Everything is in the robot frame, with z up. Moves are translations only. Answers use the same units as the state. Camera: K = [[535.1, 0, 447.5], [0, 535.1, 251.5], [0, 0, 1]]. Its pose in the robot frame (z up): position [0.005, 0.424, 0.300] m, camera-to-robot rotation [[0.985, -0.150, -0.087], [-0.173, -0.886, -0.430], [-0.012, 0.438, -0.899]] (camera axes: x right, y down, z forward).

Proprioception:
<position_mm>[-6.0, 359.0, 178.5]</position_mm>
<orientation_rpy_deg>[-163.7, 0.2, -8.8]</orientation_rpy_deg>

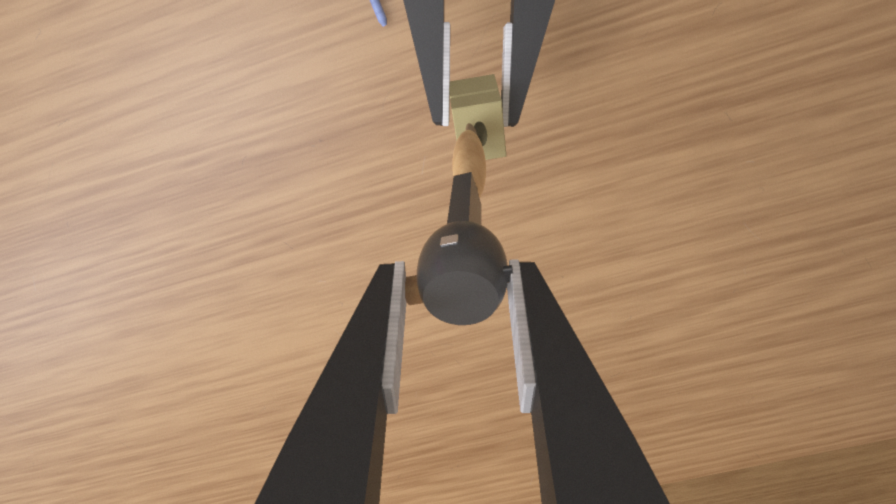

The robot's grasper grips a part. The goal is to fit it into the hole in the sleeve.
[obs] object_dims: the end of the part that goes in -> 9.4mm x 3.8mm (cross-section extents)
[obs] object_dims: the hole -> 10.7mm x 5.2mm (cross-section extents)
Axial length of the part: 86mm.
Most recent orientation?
[-163.7, 0.2, -8.8]

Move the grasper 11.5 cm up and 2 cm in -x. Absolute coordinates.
[-26.0, 359.0, 293.5]
